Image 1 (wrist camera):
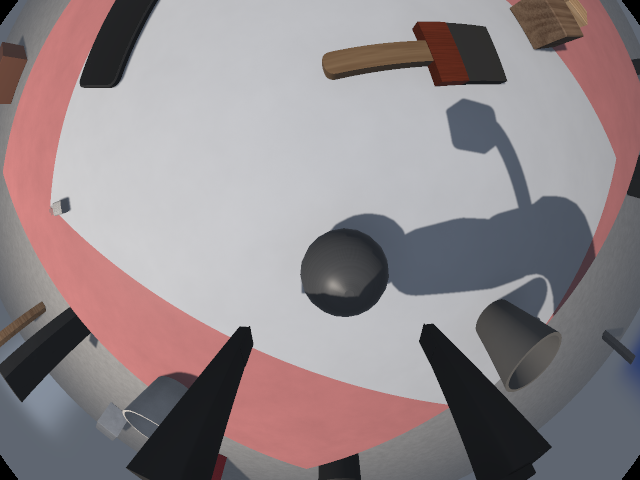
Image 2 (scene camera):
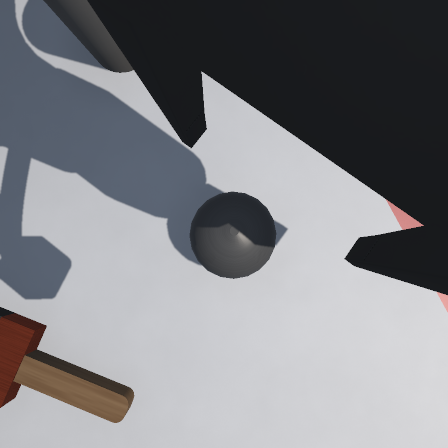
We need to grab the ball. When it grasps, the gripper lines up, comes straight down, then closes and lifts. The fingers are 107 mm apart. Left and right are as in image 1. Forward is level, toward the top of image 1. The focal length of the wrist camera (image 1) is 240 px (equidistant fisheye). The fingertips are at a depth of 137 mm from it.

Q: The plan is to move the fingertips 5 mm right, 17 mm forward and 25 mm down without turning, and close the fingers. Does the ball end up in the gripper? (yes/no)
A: yes

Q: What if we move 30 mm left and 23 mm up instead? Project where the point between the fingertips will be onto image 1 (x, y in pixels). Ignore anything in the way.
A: (284, 364)

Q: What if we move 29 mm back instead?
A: (336, 369)

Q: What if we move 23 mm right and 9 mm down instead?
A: (372, 328)

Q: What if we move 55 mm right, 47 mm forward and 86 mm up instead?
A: (544, 374)
